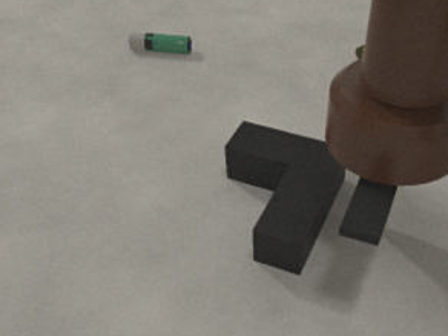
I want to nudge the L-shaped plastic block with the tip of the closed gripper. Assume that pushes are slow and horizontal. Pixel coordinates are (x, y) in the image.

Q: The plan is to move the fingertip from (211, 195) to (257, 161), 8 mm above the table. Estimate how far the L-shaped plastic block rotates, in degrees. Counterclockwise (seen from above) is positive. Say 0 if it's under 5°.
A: -24
